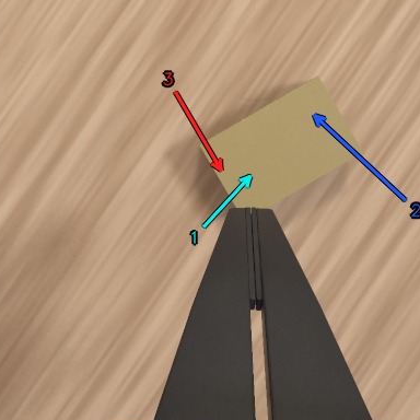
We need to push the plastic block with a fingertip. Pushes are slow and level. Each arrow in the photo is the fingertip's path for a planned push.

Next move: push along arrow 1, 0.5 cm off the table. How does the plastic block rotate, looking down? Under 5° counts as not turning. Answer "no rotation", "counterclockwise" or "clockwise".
no rotation
